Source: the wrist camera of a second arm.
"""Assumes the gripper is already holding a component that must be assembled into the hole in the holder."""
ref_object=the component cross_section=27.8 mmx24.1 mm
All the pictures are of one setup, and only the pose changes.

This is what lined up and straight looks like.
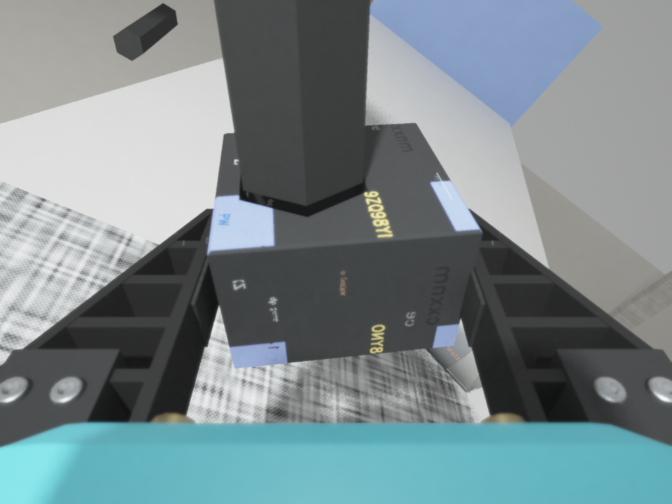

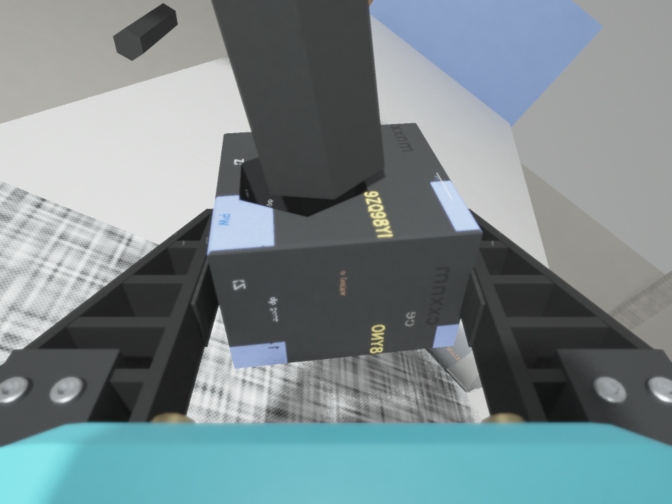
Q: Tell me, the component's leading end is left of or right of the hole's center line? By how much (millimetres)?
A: 4.5 mm right

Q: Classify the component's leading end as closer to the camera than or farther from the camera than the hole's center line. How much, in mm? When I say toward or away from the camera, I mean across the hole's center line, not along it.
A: 1.4 mm farther
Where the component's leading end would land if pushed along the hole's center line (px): (322, 172)

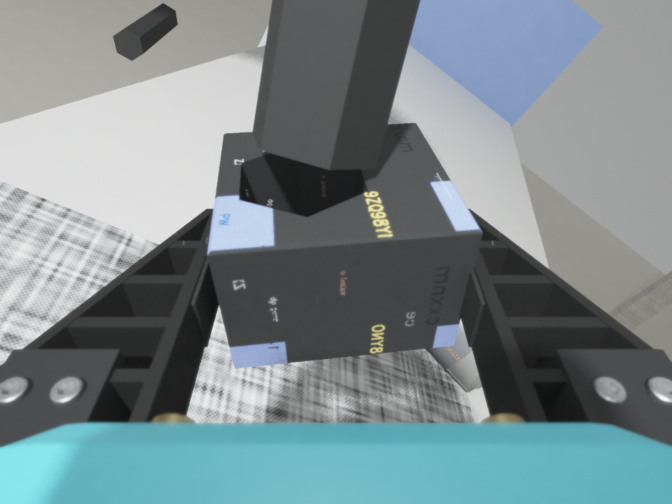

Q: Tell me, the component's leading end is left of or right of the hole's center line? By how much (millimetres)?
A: 2.6 mm right

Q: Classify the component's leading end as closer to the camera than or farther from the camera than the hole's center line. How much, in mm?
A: 1.6 mm farther
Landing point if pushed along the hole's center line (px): (313, 172)

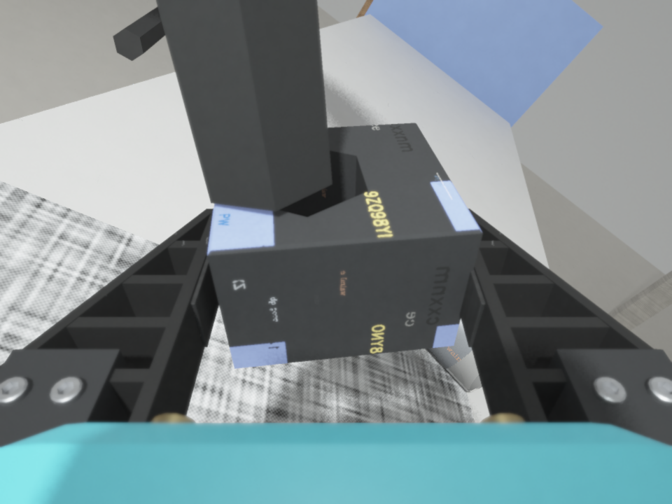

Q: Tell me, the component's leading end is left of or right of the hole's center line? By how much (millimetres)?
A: 6.8 mm left

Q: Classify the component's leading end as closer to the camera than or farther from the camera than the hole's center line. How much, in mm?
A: 1.8 mm closer
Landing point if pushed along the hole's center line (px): (270, 182)

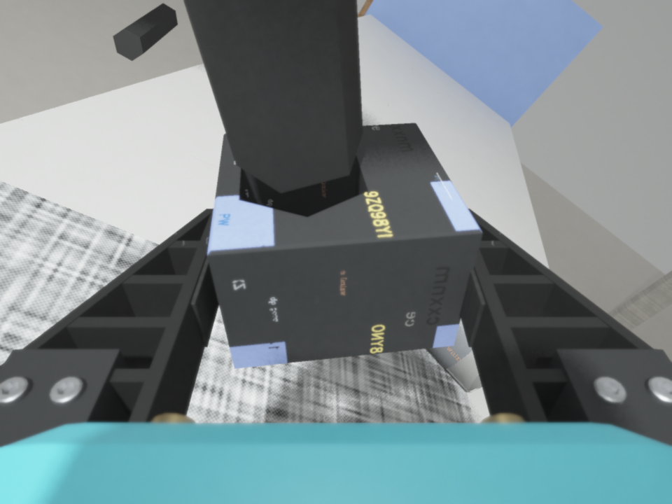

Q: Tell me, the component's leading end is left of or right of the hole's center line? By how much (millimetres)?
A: 0.1 mm right

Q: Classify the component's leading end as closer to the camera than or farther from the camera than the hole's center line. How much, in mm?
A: 2.0 mm farther
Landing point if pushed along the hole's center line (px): (301, 171)

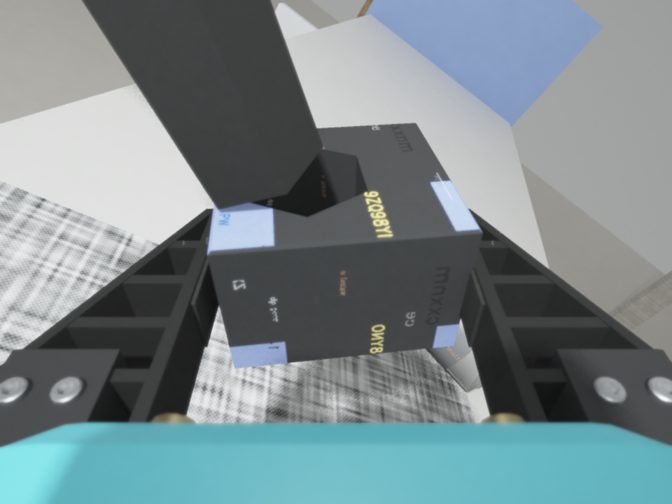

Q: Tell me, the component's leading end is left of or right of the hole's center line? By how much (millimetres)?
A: 8.8 mm left

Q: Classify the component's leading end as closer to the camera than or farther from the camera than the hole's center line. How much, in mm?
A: 1.4 mm closer
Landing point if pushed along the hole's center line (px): (260, 182)

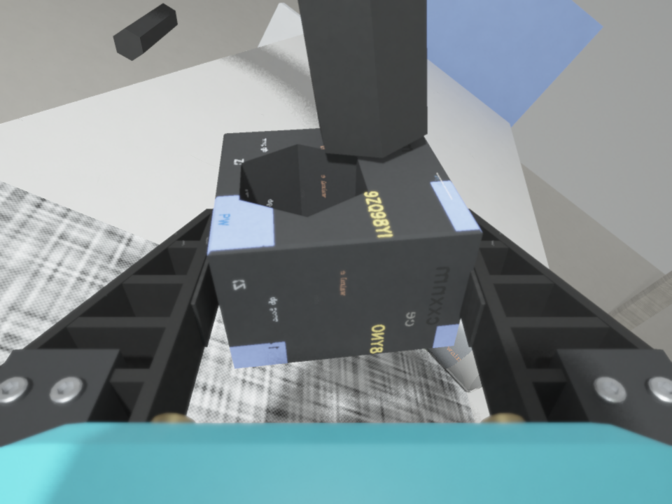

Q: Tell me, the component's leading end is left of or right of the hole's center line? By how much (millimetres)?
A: 15.8 mm right

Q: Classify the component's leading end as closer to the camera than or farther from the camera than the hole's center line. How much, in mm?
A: 18.1 mm farther
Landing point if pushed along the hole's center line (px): (370, 138)

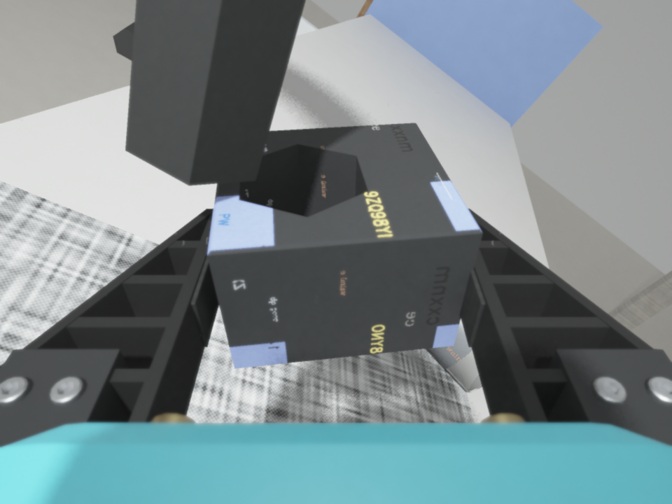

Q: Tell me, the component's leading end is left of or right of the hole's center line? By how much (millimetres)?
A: 20.6 mm left
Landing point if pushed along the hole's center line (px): (203, 180)
